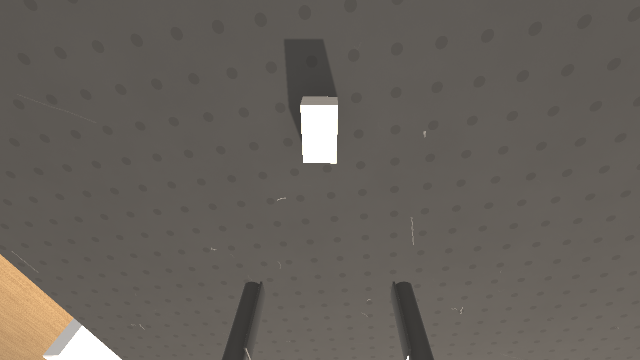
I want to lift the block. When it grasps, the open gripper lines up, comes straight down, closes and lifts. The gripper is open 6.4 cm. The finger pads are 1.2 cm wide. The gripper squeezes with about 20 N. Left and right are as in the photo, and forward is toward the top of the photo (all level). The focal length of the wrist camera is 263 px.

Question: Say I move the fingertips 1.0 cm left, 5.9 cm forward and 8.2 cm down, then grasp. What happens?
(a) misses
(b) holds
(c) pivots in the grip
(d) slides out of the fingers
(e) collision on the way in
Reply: b

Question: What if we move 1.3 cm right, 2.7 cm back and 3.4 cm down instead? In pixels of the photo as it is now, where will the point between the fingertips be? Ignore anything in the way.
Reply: (346, 269)

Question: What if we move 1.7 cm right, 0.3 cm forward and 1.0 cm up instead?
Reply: (362, 303)

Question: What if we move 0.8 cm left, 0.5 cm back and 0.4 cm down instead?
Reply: (312, 286)

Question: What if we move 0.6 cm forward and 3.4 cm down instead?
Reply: (327, 231)

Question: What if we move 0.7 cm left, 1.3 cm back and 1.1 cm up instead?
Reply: (311, 324)

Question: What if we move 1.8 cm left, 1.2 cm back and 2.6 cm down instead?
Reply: (297, 261)
